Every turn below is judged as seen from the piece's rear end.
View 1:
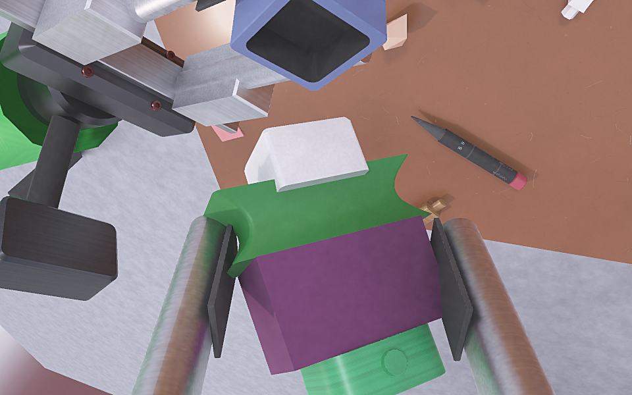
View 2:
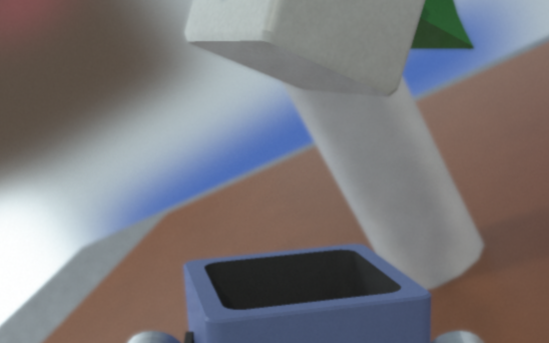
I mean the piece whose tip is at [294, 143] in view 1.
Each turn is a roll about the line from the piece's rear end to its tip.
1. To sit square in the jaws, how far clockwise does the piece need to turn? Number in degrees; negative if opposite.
-19
